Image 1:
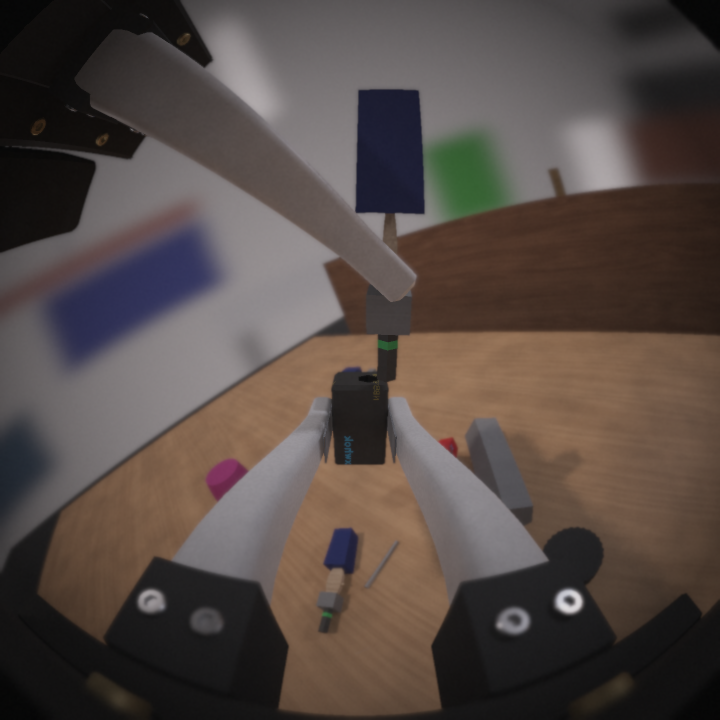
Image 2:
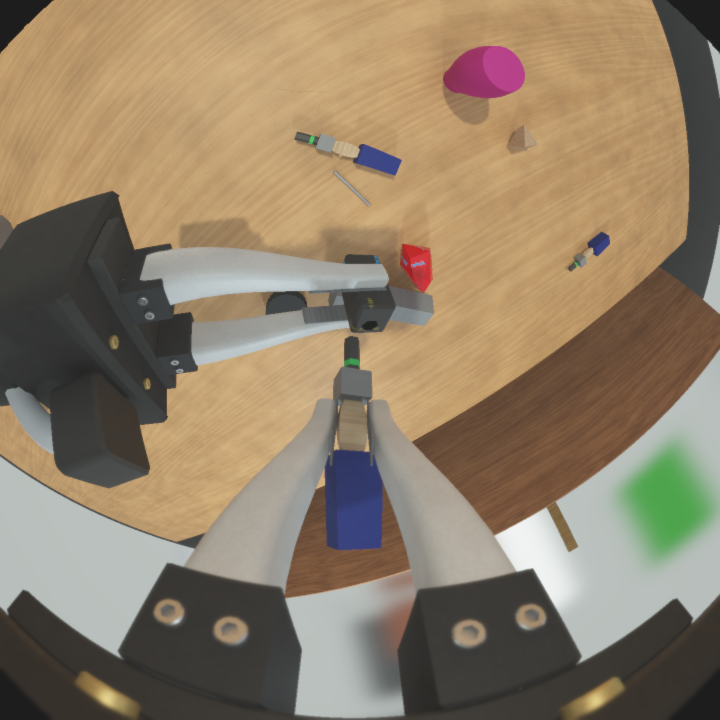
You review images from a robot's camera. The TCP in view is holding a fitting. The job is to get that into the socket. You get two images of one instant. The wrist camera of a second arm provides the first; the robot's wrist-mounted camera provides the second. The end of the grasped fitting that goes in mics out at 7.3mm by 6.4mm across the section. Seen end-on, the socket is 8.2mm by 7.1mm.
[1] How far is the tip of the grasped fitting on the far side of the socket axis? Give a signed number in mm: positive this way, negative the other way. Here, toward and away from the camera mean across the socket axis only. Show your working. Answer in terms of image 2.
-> Image 2: tip at [352, 340], socket at [369, 325]
Image 1: tip at [386, 376], socket at [368, 378]
Let g be the gap along the axis, d the offset away from image 2's camera, and s the offset to the right in image 2
s ≈ -9.5 mm
In image 2 it looks 4.2 mm out along the axis: 0.84 g + 0.54 d + 0.02 s = 4.2
In image 1 it looks 6.2 mm across the axis (right is positive): 0.92 d - 0.4 s = 6.2
Solving: g = 3.5 mm, d = 2.6 mm
Final answer: 2.6
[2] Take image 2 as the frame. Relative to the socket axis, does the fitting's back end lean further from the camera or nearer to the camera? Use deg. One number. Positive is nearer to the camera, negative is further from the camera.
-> 5
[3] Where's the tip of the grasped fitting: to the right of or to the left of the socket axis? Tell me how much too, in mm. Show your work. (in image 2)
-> Tip at [352, 340], socket at [369, 325]
Gap along the axis ≈ 3.6 mm
Pushed straight in, it lands at [350, 333]
Its miss has a component of 20.7 px to the left
Scale that way ≈ 2.19 px/mm
Offset = 20.7 / 2.19 = 9.5 mm
Final answer: left, 9.5 mm
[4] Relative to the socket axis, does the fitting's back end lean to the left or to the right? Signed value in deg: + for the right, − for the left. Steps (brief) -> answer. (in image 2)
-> Tip at [352, 340]
50 mm back along its center line: [352, 449]
If it were straight, that would be at [377, 448]
The difference has a component of 24.1 px to the left
At about 2.6 px/mm, that's 24.1 / 2.6 = 9.3 mm
Its back end leans asin(9.3 / 50) = 11° that way, so its tip points to the right
Final answer: -11
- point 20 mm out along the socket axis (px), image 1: [368, 324]
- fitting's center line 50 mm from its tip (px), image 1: [390, 222]
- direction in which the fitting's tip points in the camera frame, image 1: [0.01, 0.88, 0.48]
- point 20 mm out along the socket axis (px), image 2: [380, 364]
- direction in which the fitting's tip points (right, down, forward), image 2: [-0.01, -0.86, 0.52]
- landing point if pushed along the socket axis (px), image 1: [386, 386]
